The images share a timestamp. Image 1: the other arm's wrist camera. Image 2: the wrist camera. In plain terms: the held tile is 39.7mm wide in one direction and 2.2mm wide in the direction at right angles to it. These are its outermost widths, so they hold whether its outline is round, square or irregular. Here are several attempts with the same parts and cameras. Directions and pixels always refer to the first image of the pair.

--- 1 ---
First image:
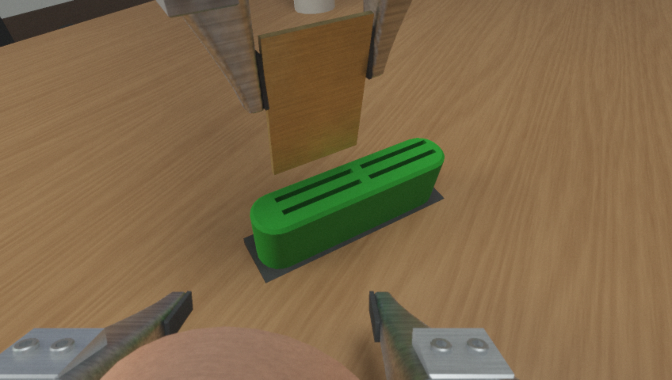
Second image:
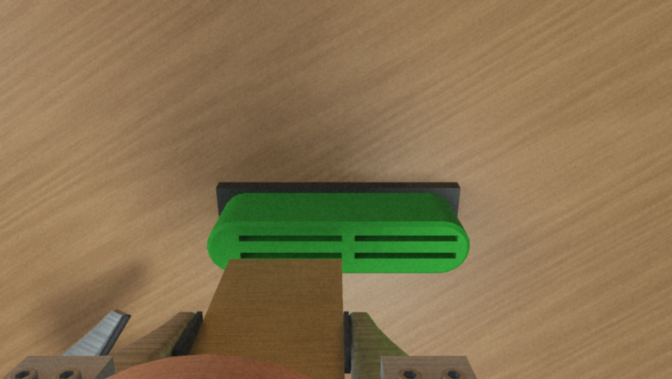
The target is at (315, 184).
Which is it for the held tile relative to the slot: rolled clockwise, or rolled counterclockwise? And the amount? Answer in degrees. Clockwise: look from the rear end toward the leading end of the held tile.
0 degrees

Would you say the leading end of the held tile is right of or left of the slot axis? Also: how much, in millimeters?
0.0 mm

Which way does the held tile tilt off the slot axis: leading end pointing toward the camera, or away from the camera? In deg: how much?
0 degrees
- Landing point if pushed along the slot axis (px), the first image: (315, 184)
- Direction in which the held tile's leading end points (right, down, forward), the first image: [-0.05, 0.64, 0.76]

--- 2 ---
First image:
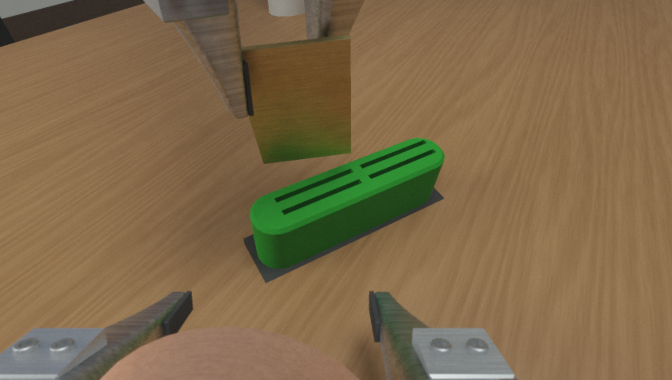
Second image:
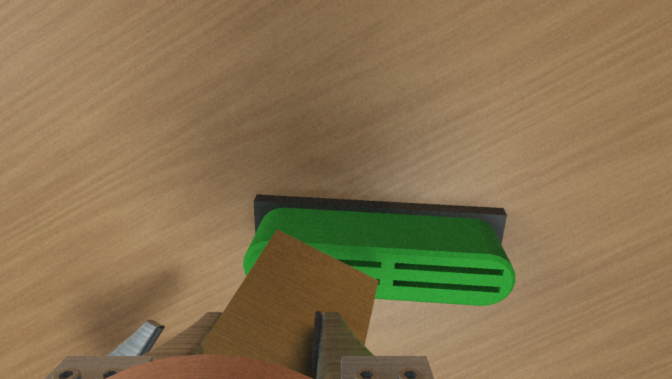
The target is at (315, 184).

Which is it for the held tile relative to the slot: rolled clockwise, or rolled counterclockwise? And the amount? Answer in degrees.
23 degrees clockwise

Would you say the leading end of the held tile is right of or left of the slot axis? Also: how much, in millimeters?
3.7 mm left

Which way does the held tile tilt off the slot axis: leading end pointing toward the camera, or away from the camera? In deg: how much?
6 degrees away
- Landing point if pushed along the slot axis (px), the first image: (307, 172)
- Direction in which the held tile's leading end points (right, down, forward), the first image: [0.04, 0.56, 0.83]

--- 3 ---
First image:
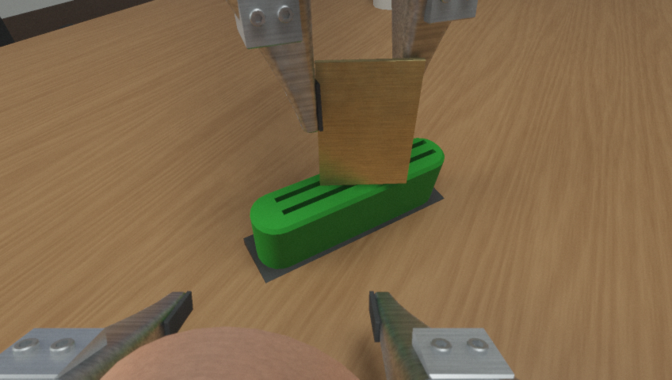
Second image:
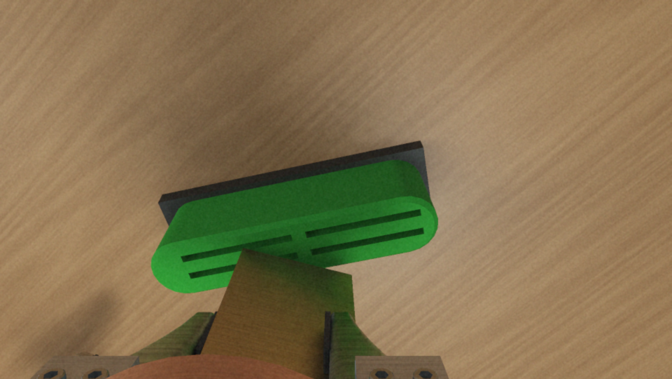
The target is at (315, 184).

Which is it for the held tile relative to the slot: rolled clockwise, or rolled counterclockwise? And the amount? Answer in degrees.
28 degrees clockwise

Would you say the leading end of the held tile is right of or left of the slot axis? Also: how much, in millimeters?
21.8 mm right

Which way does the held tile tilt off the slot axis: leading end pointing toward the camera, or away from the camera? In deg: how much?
7 degrees toward
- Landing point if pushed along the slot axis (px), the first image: (362, 185)
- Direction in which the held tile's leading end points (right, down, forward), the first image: [0.01, 0.74, 0.67]

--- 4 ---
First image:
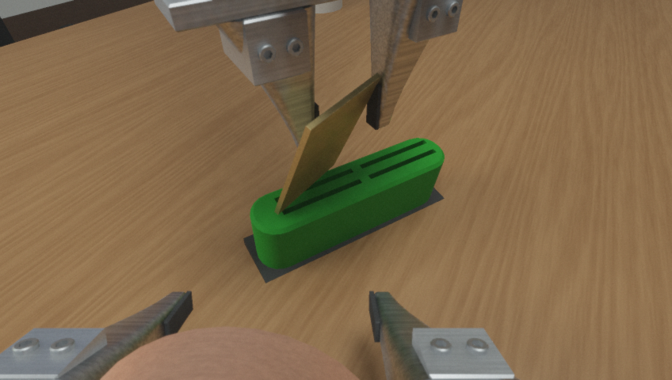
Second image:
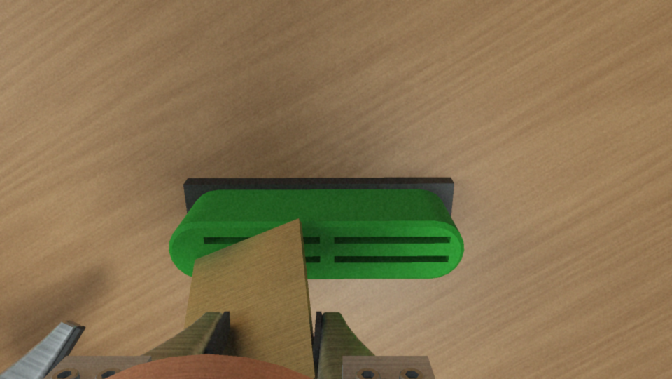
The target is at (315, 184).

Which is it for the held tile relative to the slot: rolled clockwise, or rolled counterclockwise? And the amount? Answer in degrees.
23 degrees counterclockwise

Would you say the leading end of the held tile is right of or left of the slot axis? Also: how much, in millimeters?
4.3 mm left

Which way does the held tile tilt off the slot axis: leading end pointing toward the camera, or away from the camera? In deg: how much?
10 degrees away
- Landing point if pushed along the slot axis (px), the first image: (305, 188)
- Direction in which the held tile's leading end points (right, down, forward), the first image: [-0.29, 0.49, 0.82]

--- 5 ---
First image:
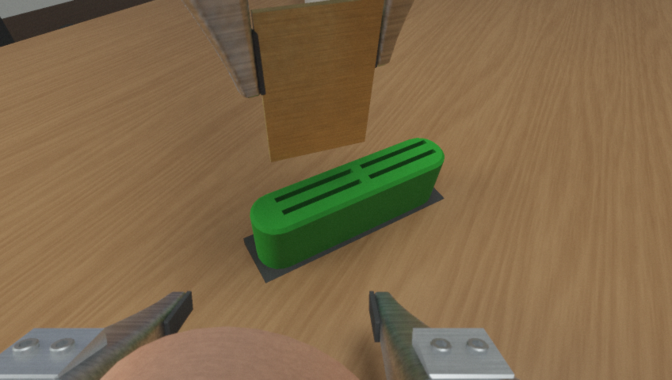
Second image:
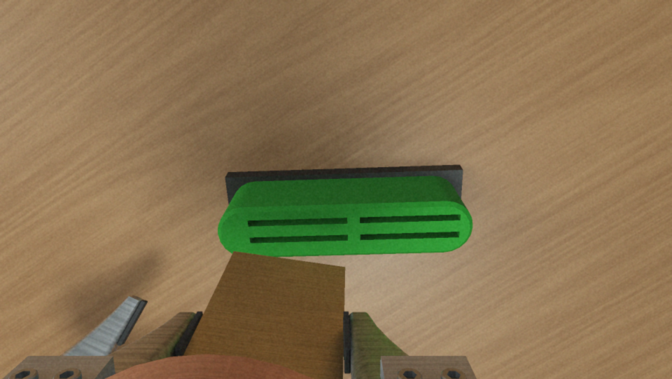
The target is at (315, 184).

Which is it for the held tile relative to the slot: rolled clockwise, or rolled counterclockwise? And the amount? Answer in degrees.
11 degrees clockwise

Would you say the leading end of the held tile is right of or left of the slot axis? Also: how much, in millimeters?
1.0 mm right

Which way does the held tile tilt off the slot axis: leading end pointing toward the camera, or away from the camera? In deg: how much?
0 degrees
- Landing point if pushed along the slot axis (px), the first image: (317, 190)
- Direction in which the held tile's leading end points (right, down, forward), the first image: [-0.04, 0.64, 0.77]

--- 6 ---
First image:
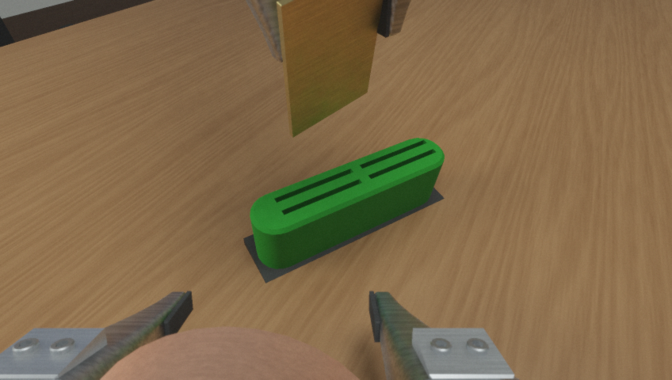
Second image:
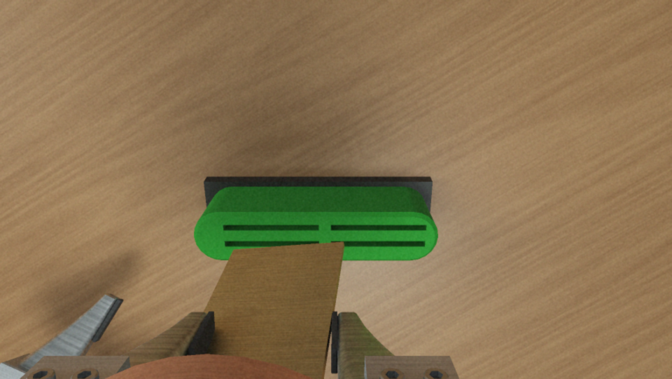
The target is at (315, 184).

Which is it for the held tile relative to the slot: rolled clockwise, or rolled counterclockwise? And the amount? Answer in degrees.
9 degrees counterclockwise

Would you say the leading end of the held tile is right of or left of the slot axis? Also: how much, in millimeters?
5.1 mm right

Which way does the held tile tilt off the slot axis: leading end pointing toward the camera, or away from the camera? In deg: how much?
12 degrees away
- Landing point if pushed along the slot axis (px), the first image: (327, 166)
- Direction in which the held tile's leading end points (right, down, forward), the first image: [-0.04, 0.47, 0.88]
